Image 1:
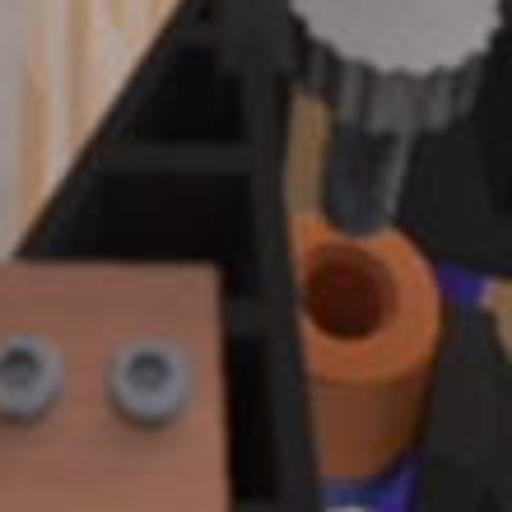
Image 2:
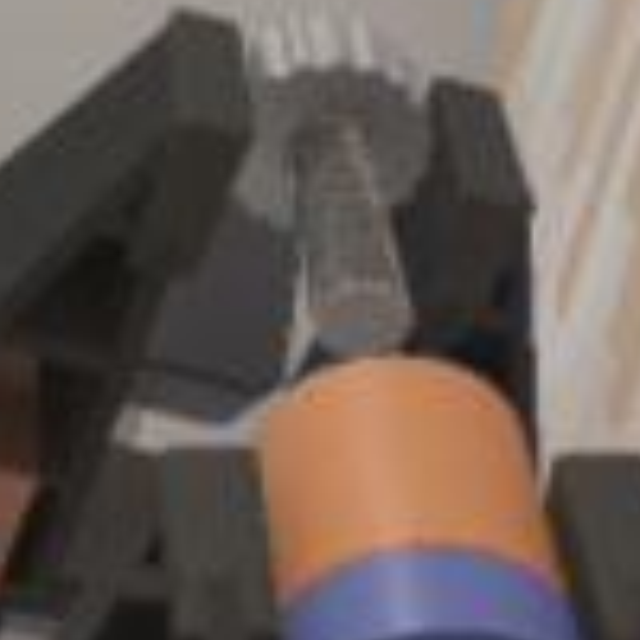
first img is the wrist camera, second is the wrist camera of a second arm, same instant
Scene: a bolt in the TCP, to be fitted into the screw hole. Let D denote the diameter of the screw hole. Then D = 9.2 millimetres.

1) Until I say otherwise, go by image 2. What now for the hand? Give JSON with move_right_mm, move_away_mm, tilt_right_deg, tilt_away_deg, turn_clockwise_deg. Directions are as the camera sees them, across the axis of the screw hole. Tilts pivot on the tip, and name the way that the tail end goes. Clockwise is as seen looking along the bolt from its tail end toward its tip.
{"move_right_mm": -0.5, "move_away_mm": -0.2, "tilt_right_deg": 1, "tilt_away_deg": 0, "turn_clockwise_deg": 0}
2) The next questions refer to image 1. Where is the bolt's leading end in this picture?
(352, 206)
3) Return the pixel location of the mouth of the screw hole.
(344, 292)
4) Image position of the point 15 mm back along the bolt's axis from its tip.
(370, 106)
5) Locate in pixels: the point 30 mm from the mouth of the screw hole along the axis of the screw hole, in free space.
(374, 103)
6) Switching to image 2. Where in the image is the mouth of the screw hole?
(382, 456)
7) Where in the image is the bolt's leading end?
(363, 324)
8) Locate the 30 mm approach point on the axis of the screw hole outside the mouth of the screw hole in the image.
(334, 202)
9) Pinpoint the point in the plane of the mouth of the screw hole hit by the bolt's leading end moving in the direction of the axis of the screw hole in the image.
(389, 457)
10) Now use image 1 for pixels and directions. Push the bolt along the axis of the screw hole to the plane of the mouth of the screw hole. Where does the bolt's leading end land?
(339, 292)
